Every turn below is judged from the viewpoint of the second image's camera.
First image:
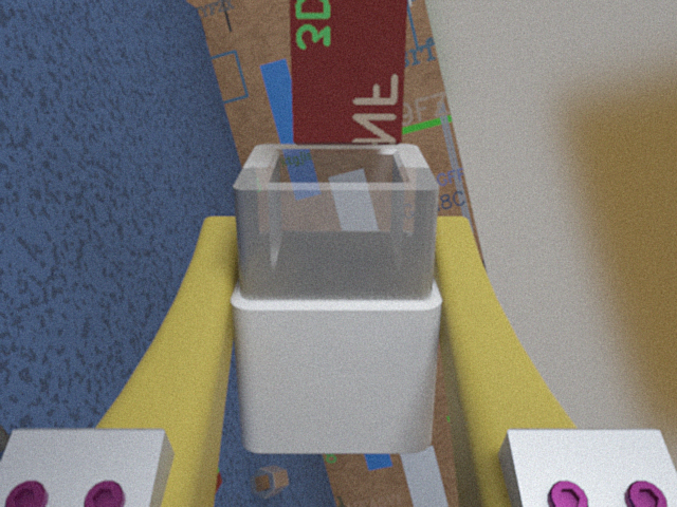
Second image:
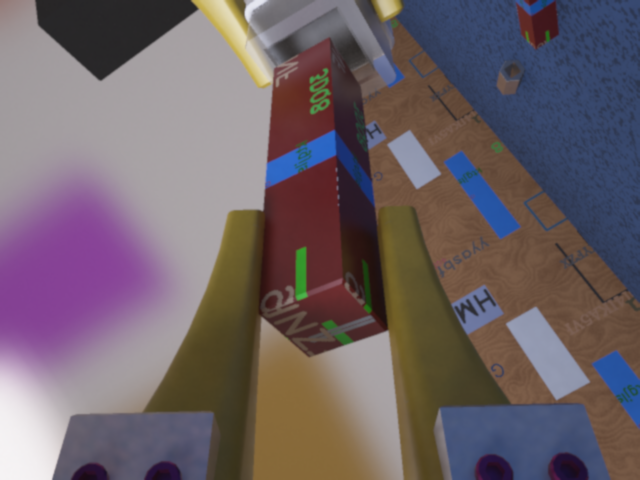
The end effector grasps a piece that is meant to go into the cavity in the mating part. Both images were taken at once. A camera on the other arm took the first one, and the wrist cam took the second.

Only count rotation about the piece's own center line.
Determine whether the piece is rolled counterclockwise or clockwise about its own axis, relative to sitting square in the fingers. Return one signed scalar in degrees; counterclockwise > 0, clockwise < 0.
+29.8

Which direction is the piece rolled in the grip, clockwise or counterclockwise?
Counterclockwise
